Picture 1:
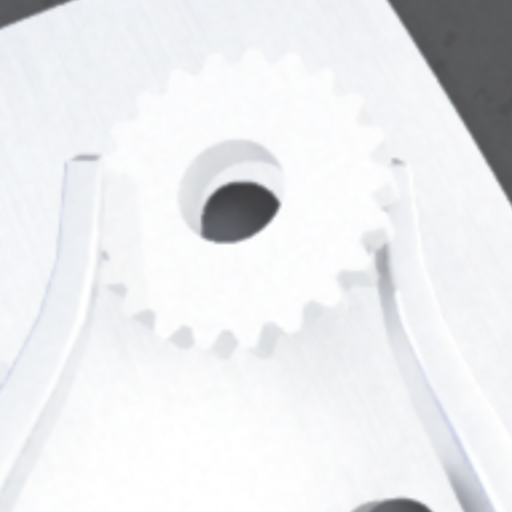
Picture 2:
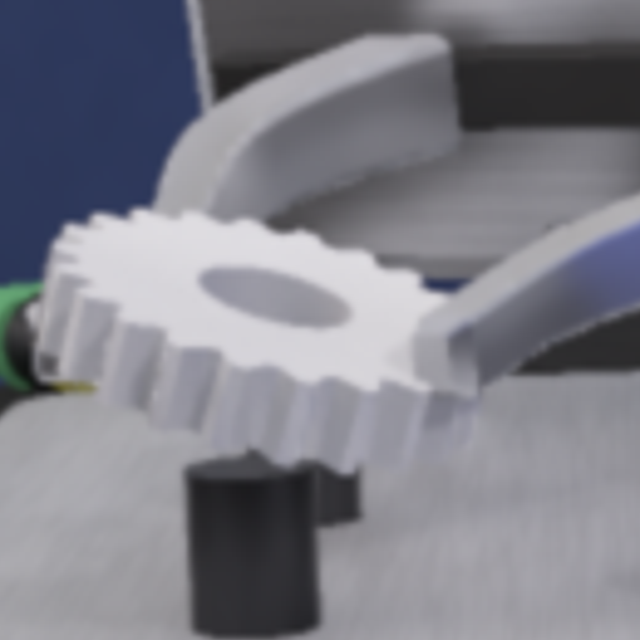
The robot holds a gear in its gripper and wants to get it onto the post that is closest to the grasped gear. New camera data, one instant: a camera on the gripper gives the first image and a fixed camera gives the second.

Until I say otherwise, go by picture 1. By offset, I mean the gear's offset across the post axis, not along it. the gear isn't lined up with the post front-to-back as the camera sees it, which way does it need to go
back, away from the camera
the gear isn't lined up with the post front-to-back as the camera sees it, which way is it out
forward, toward the camera
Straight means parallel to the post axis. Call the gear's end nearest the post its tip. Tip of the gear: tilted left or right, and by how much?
Right by 20°
